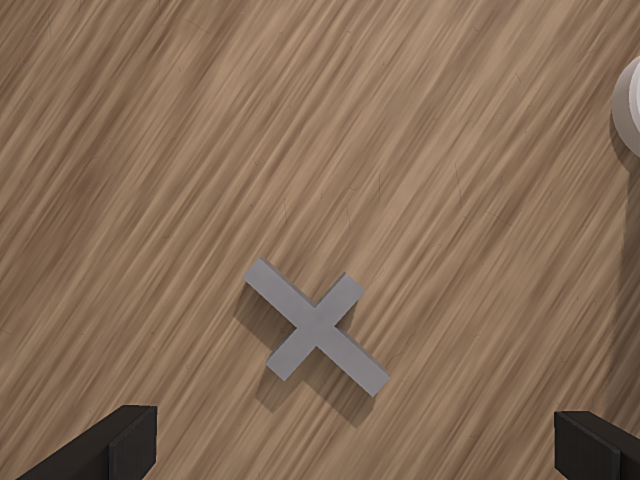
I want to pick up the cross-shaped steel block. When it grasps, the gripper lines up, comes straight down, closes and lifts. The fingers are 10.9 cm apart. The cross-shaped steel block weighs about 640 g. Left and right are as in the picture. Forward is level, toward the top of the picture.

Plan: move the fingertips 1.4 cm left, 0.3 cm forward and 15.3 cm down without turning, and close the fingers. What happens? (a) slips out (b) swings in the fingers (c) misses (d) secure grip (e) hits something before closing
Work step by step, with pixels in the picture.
Open fingertips: (229, 326) and (398, 328)
Their height above the table: 3.2 cm
Way in: clear.
Between the pads: nothing. They close 0.5 cm short of it.
Answer: c

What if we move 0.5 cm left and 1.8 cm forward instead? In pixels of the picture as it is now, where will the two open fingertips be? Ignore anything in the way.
(140, 366) and (534, 371)

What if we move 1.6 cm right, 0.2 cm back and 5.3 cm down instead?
(249, 381) and (520, 385)

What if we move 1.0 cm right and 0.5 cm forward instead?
(194, 416) and (589, 422)

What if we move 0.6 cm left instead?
(135, 433) and (531, 438)

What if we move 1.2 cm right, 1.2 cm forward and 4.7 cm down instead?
(236, 350) and (516, 354)

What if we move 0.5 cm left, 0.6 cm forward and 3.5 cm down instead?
(183, 374) and (485, 378)

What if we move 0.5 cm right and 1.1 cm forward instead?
(176, 395) and (571, 400)
